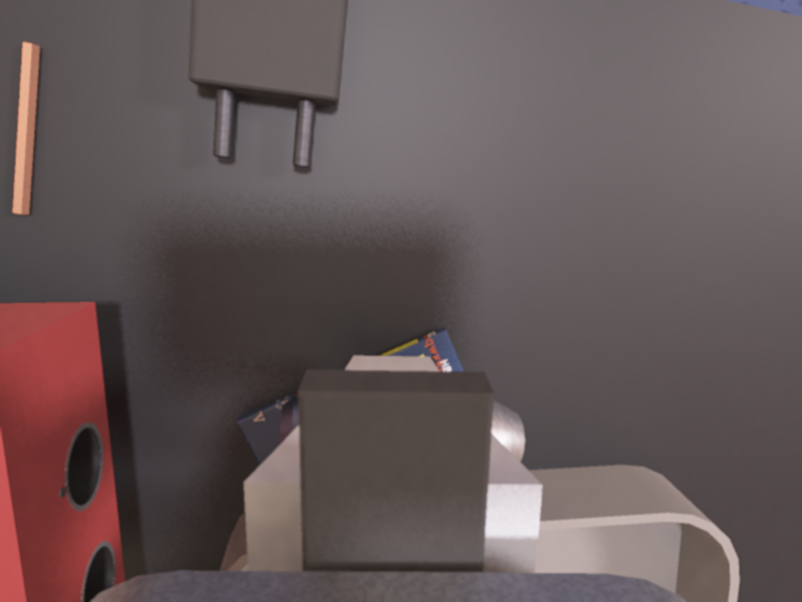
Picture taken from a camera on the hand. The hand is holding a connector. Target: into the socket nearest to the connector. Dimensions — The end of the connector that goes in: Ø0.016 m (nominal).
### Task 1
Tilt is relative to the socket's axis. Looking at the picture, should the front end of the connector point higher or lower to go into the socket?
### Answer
lower
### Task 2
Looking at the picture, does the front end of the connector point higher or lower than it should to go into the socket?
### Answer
higher
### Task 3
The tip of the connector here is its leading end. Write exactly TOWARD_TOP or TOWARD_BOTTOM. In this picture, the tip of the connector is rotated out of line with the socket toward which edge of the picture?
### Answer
TOWARD_TOP
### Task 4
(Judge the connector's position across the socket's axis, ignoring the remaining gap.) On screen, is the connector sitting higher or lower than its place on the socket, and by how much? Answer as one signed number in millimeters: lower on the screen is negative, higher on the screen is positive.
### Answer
+5.9 mm
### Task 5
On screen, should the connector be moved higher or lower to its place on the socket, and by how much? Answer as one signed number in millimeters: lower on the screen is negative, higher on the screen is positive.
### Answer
-5.9 mm
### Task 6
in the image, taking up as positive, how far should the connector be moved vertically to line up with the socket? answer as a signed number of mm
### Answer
-5.9 mm
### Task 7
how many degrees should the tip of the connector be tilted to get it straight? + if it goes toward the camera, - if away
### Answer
-7°
